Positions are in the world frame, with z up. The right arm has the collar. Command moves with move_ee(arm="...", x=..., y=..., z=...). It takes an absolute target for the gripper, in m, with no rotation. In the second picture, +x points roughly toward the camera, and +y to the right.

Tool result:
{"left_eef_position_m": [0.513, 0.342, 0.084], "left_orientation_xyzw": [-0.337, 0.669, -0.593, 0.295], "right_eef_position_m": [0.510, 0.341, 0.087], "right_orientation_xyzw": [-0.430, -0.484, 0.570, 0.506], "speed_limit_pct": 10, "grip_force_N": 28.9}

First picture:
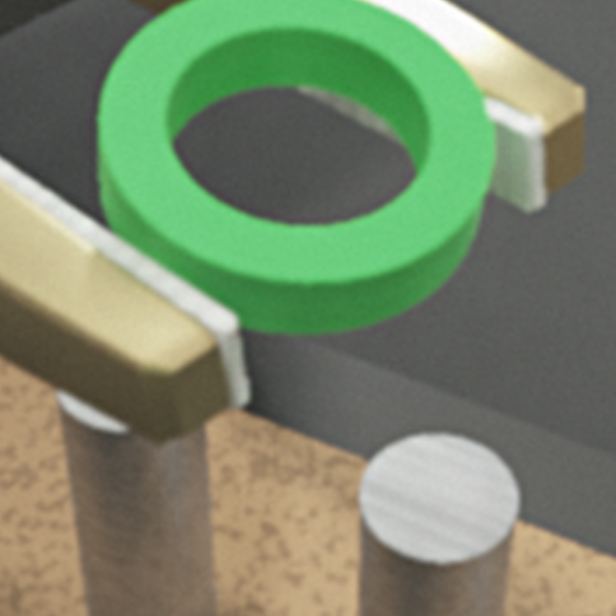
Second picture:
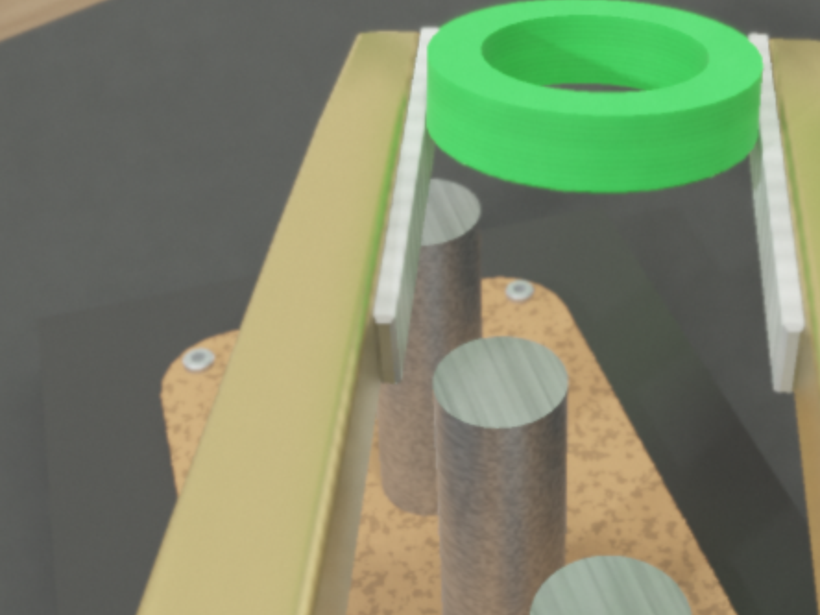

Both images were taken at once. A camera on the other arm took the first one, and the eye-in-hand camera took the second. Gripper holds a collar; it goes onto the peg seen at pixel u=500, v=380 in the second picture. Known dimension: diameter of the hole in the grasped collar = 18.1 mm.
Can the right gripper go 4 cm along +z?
move_ee(arm="right", x=0.510, y=0.341, z=0.127)
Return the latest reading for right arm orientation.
[-0.430, -0.484, 0.570, 0.506]
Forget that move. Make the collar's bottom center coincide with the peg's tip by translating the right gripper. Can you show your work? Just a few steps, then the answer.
Now at [0.510, 0.341, 0.087]
Move by [-0.008, -0.009, -0.034]
x: 0.510 - 0.008 = 0.502
y: 0.341 - 0.009 = 0.332
z: 0.087 - 0.034 = 0.053
Final answer: move_ee(arm="right", x=0.502, y=0.332, z=0.053)
